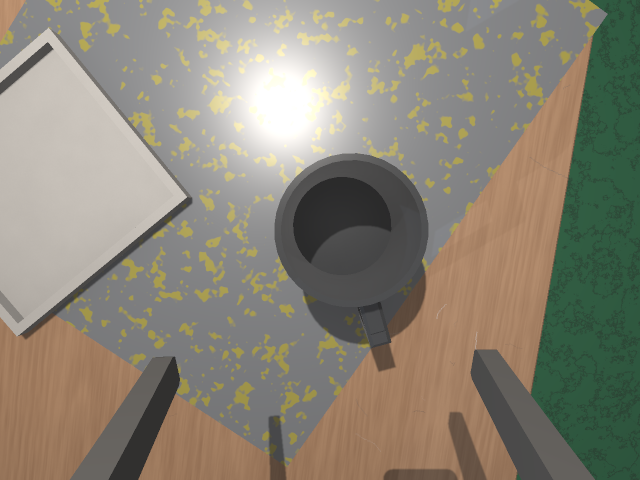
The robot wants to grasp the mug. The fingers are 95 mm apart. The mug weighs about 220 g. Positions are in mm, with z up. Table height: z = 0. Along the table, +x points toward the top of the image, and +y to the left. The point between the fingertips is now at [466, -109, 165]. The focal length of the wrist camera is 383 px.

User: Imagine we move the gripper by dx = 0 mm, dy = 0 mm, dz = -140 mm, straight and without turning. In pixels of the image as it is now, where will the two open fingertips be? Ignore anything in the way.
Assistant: [253, 286] and [392, 283]

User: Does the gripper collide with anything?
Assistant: No
